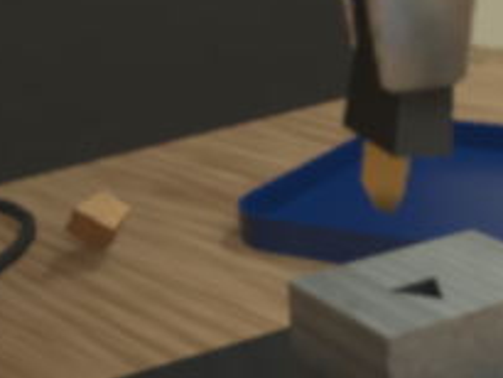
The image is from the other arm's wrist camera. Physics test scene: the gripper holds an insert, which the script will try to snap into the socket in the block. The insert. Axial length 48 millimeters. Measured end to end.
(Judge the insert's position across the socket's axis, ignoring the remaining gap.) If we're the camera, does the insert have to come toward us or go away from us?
toward us
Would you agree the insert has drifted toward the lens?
No
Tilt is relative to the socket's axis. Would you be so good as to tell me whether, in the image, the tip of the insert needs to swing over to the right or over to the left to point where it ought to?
It needs to swing 6° over to the right.
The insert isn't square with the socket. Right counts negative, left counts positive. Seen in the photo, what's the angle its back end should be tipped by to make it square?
6°
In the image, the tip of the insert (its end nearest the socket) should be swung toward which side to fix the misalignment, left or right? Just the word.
right
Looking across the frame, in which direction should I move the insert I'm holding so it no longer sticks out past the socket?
To the right.
